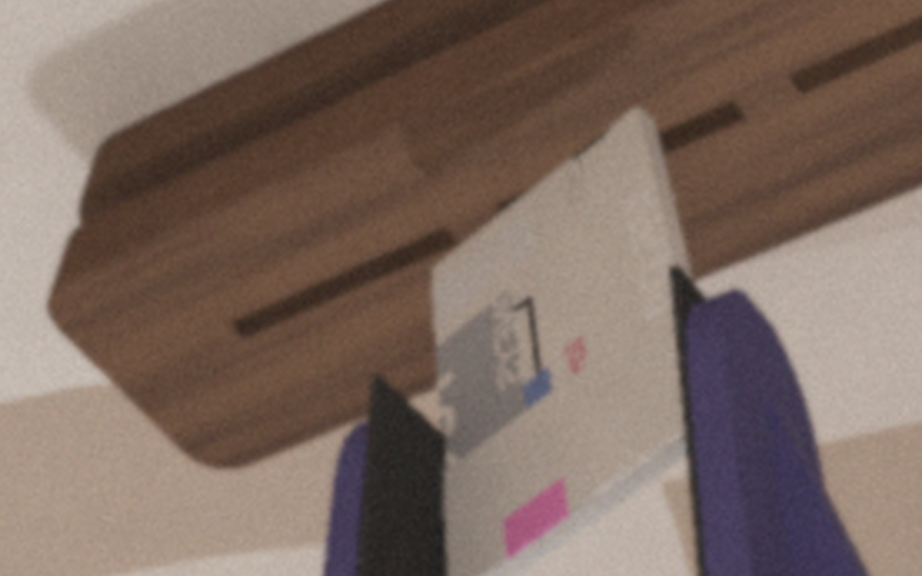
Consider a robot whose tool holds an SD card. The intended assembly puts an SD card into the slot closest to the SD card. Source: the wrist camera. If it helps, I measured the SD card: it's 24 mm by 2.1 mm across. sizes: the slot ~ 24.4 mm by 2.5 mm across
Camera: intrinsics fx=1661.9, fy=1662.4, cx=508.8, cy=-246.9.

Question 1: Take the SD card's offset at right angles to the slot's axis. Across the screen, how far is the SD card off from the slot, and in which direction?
7 mm to the left
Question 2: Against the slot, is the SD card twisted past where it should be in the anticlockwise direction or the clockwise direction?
anticlockwise
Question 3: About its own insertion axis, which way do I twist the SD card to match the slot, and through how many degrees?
Clockwise, through 13 degrees.
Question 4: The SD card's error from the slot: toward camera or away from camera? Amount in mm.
Toward camera, 3 mm.
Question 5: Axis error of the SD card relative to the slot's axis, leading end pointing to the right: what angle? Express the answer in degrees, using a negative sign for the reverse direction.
-5
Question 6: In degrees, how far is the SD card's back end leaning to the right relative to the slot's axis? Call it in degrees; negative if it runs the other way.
5
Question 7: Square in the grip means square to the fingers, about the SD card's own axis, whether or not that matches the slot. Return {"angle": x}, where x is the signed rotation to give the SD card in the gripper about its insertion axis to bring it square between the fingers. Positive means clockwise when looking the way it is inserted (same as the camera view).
{"angle": 13}
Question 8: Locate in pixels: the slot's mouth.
(618, 162)
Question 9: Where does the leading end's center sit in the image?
(540, 193)
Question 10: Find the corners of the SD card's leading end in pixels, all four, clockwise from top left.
(431, 266), (636, 104), (653, 117), (448, 279)
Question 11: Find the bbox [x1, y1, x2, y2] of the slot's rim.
[494, 99, 746, 223]
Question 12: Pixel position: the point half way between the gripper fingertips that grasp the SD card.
(571, 374)
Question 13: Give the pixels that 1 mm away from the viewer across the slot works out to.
8.5
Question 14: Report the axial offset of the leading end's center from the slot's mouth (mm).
7
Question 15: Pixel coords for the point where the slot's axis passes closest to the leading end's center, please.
(622, 217)
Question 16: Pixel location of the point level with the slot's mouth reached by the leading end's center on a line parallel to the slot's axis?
(539, 139)
